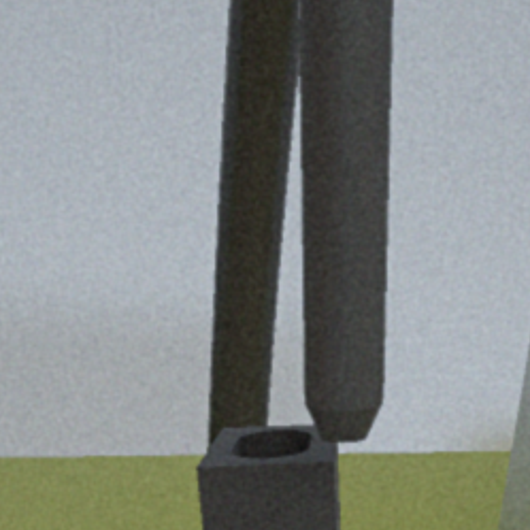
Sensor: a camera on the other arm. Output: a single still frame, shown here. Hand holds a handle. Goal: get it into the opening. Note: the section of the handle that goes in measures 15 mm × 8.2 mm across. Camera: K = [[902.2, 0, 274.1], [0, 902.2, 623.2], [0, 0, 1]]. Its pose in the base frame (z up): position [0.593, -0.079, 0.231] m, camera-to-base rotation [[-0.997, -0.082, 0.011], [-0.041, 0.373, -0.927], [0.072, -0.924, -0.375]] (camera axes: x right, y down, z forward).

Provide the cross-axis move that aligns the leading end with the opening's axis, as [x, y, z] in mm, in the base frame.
[8.5, -10.5, -0.9]

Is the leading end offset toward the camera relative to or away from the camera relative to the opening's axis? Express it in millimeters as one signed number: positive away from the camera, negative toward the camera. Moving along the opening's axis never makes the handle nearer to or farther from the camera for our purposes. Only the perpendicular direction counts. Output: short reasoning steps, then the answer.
Leading end at (345, 433), opening at (272, 443)
Gap along the axis ≈ 2.8 mm
Pushed straight in, it lands at (345, 459)
Its miss has a component of 19.9 px toward the camera
Scale that way ≈ 1.87 px/mm
Offset = 19.9 / 1.87 = 10.6 mm
Answer: -10.6

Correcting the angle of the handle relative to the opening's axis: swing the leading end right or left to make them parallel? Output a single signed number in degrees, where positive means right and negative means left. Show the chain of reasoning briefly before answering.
Leading end at (345, 433)
30 mm back along its center line: (346, 118)
If it were straight, that would be at (334, 120)
The difference has a component of 11.5 px right
At about 10.52 px/mm, that's 11.5 / 10.52 = 1.1 mm
Its back end leans asin(1.1 / 30) = 2° that way, so its leading end points left
Answer: 2

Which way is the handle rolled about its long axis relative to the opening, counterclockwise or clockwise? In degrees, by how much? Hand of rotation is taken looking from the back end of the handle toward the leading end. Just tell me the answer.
Clockwise, 3°

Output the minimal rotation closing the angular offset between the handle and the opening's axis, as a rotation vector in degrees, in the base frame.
[2, 2, 0]

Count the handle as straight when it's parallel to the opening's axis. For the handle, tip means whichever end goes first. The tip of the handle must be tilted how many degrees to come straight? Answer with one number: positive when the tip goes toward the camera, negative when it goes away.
+2°

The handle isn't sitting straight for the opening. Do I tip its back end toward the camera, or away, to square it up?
Away

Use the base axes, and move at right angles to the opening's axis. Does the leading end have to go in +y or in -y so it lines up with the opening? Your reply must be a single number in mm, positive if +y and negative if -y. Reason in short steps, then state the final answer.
Move right ≈ -8.4 mm, along [-0.99, -0.02, 0.13]
Move away from the camera ≈ 10.6 mm, along [0.02, -1.00, 0.02]
y: -8.4 × -0.02 + 10.6 × -1.0 = -10.4 mm
Answer: -10.4

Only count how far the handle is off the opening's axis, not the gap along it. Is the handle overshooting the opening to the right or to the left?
right

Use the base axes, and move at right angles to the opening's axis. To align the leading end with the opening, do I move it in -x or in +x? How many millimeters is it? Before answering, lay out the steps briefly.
Move right ≈ -8.4 mm, along [-0.99, -0.02, 0.13]
Move away from the camera ≈ 10.6 mm, along [0.02, -1.00, 0.02]
x: -8.4 × -0.99 + 10.6 × 0.02 = 8.5 mm
Answer: +x, 8.5 mm

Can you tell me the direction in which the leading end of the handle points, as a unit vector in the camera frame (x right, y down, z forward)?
[0.03, 0.91, 0.42]

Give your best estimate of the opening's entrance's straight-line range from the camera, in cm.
11.2 cm
